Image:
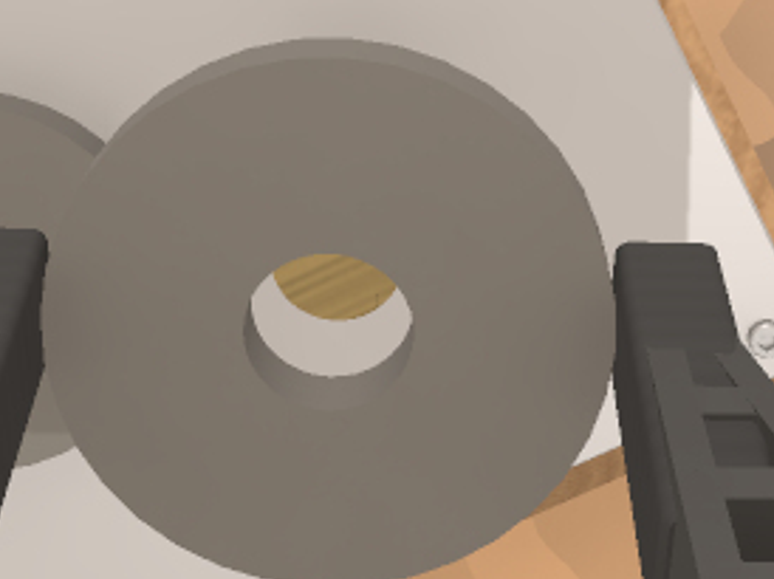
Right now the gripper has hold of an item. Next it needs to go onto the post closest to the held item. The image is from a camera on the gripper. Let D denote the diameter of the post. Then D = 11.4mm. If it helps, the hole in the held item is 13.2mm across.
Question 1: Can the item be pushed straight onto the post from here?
Yes. It's lined up and straight, so slide it straight on.
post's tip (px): [337, 259]
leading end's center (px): [332, 301]
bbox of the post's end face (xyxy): [271, 196, 403, 320]
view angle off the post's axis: 24 degrees
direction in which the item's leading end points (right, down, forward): [0.01, -0.23, 0.97]
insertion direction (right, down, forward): [0.00, -0.23, 0.97]
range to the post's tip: 14.3 cm
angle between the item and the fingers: 13 degrees
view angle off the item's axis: 25 degrees
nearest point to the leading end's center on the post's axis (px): [332, 302]
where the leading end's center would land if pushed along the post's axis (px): [337, 258]
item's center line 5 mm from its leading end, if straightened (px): [329, 329]
